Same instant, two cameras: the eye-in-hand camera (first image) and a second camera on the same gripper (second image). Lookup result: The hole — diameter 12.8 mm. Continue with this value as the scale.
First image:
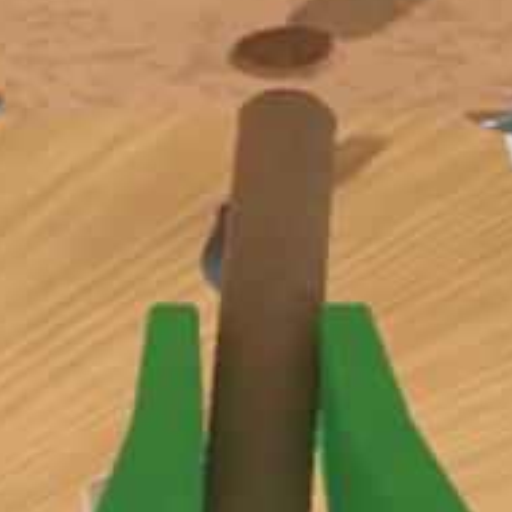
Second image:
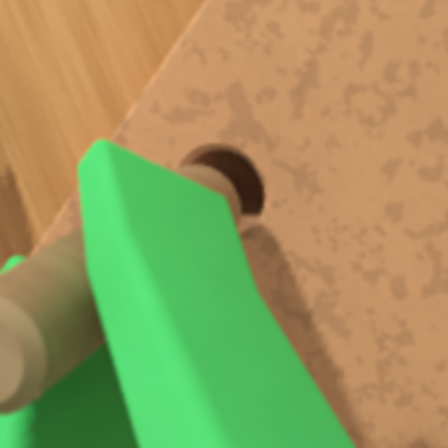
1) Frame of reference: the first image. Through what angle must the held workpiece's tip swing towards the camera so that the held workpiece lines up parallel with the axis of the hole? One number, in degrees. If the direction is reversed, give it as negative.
3
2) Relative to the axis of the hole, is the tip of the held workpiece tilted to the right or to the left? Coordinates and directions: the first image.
right
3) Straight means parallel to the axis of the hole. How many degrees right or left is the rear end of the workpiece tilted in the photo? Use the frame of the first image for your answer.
6° left.
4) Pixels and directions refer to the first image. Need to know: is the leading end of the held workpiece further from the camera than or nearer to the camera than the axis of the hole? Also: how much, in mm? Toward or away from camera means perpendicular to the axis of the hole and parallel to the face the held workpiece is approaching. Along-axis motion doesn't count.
0.1 mm further
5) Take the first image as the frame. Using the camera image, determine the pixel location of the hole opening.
(286, 54)
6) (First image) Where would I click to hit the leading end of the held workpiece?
(288, 105)
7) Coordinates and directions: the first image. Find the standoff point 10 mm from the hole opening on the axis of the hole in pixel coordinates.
(289, 124)
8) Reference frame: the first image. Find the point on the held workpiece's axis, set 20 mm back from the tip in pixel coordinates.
(276, 251)
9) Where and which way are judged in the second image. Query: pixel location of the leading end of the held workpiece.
(201, 206)
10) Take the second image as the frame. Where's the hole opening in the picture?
(220, 193)
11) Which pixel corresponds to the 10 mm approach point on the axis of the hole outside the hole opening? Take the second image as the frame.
(194, 211)
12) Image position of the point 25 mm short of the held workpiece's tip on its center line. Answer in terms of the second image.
(143, 246)
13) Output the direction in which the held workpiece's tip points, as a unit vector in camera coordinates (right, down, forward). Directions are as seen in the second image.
[0.42, -0.08, 0.90]
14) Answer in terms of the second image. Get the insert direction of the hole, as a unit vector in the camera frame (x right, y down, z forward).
[0.50, -0.15, 0.85]
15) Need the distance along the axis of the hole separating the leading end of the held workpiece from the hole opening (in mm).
7.2
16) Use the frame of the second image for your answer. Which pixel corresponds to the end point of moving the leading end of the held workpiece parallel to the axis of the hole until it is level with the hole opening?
(220, 192)
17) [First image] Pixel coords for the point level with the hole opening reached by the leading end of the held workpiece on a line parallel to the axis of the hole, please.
(285, 54)
